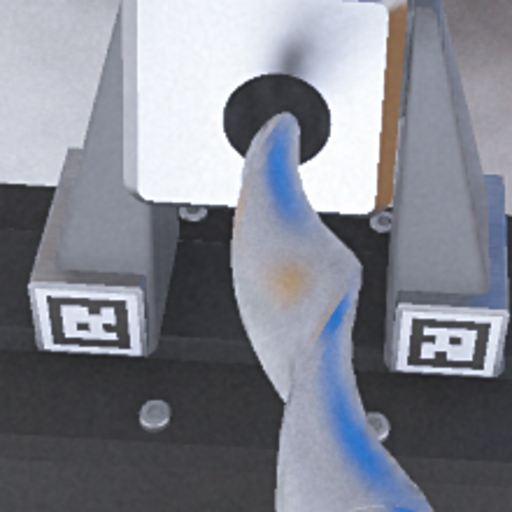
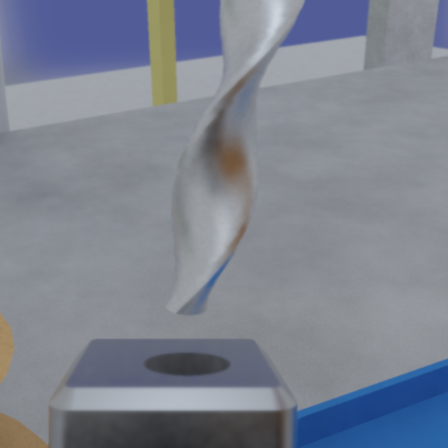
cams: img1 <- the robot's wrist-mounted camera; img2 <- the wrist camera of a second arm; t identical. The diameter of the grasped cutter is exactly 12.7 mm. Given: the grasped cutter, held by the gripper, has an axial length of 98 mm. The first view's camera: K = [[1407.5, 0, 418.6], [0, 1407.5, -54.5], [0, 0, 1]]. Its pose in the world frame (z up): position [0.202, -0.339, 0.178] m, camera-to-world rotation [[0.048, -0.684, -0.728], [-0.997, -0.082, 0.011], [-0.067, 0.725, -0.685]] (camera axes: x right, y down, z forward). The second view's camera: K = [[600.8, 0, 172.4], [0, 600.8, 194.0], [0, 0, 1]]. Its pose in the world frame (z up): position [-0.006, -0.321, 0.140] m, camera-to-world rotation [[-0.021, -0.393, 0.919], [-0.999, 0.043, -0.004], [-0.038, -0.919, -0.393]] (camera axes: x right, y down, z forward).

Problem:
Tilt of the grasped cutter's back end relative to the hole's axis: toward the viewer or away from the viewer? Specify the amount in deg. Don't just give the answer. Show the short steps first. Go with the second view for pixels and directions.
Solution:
If it were straight, the grasped cutter would be seen about 80° from end-on
It's seen about 78° from end-on
Its back end leans 80 - 78 = 2° toward the viewer, so its leading end points away from the viewer
Answer: Toward, 2°
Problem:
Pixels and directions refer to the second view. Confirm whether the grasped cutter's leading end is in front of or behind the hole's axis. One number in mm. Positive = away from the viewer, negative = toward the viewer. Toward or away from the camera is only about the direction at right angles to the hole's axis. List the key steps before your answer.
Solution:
The second view: leading end at (186, 306), hole at (186, 363)
The first view: leading end at (270, 159), hole at (277, 122)
Let g be the gap along the axis, d the offset away from the second view's camera, and s the offset to the right in the second view
s ≈ 0.0 mm
In the second view it looks 8.2 mm out along the axis: 0.97 g + 0.26 d = 8.2
In the first view it looks 4.2 mm out along the axis: 0.51 g - 0.86 d - 0.08 s = 4.2
Solving: g = 8.4 mm, d = 0.1 mm
Answer: +0.1
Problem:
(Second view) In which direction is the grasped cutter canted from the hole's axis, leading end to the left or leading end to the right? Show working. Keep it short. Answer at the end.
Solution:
Leading end at (186, 306)
30 mm back along its center line: (234, 109)
If it were straight, that would be at (186, 105)
The difference has a component of 47.1 px to the right
At about 6.74 px/mm, that's 47.1 / 6.74 = 7.0 mm
Its back end leans asin(7.0 / 30) = 13° that way, so its leading end points to the left
Answer: Left
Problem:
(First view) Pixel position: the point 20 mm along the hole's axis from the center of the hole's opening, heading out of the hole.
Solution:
(259, 219)
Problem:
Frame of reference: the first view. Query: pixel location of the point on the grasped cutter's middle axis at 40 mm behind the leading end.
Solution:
(332, 423)
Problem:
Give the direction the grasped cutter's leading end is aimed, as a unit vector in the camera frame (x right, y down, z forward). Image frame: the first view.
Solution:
[-0.23, -0.44, 0.87]
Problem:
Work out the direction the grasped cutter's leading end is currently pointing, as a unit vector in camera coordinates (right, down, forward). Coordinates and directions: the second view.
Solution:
[-0.23, 0.97, 0.04]
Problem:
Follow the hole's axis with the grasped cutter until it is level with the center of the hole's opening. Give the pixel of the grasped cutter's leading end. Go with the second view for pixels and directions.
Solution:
(186, 363)
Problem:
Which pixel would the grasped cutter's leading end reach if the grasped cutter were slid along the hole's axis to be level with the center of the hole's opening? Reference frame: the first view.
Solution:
(277, 121)
